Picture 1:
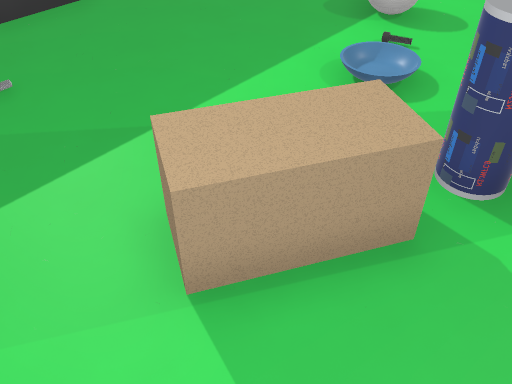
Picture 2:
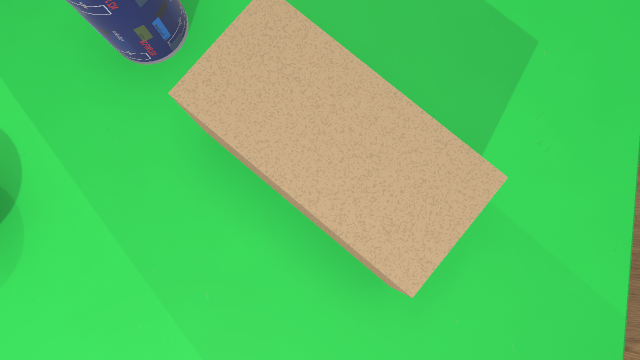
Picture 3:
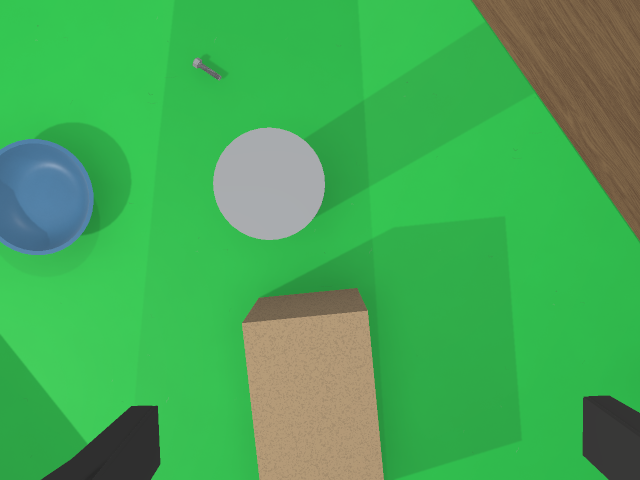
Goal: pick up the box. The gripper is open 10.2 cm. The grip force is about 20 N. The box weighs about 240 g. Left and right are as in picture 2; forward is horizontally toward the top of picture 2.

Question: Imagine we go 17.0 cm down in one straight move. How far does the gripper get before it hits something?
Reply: All the way
